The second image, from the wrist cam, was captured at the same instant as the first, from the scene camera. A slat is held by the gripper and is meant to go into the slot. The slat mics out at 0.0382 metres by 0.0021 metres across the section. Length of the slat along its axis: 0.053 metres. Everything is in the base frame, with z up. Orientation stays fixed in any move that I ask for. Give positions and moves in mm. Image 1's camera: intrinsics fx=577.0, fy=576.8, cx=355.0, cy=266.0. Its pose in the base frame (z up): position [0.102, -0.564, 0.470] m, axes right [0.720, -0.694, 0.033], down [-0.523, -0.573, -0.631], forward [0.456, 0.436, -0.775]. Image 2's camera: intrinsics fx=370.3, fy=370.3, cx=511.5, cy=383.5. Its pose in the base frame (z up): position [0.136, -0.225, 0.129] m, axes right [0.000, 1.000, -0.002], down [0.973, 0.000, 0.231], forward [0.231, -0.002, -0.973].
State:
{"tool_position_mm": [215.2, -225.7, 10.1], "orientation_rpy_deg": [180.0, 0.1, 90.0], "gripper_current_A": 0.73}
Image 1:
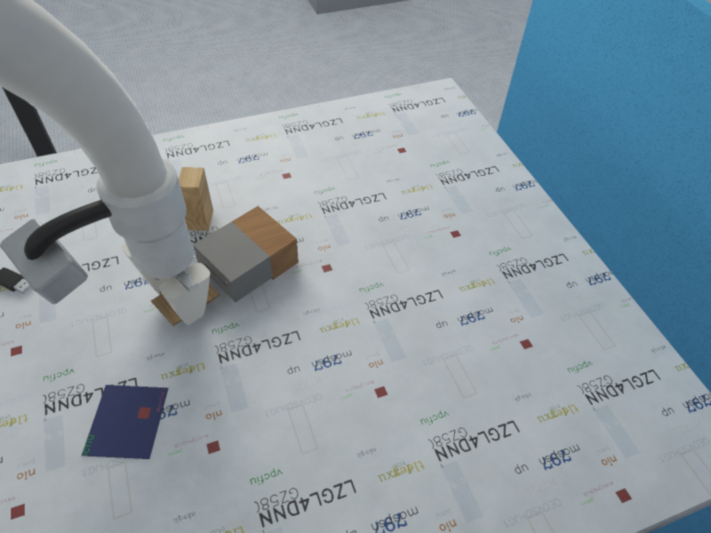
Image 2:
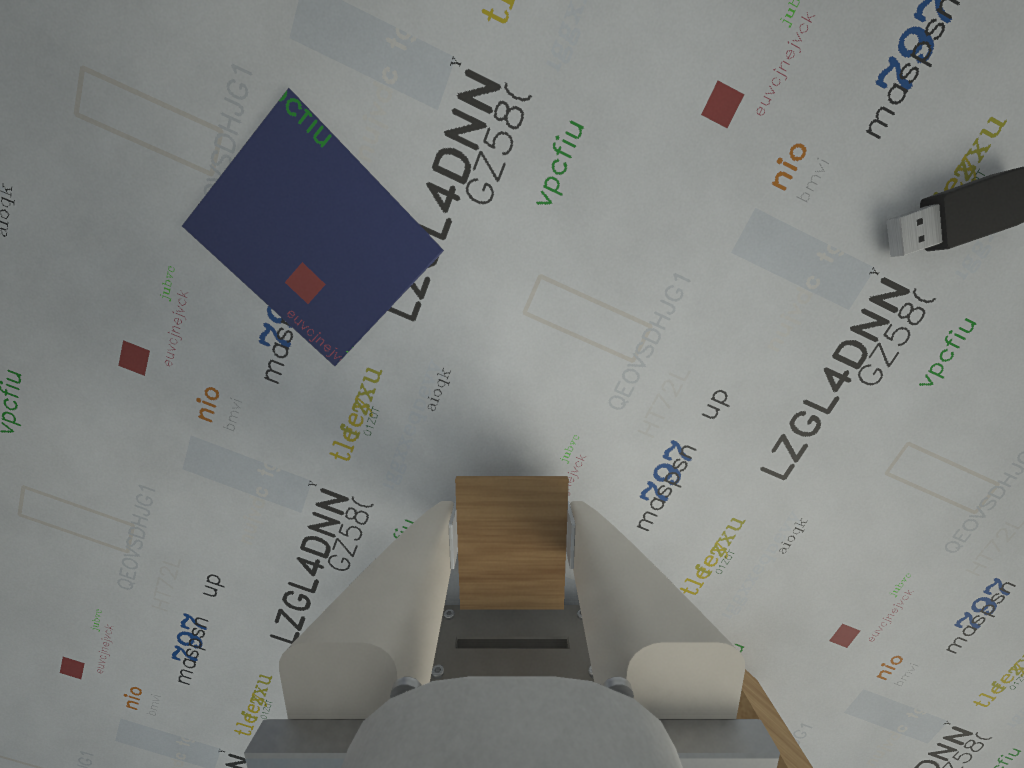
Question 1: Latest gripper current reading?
0.73 A
